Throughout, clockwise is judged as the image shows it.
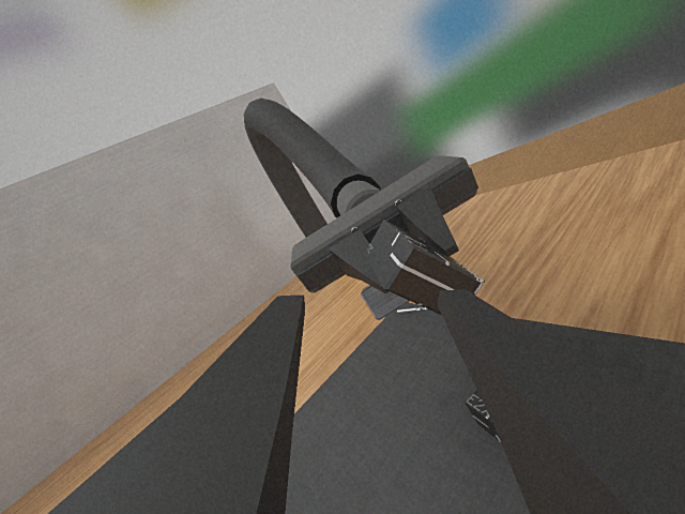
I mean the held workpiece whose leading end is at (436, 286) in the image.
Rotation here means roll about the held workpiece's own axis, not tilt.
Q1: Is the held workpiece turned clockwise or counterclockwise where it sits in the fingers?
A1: Counterclockwise
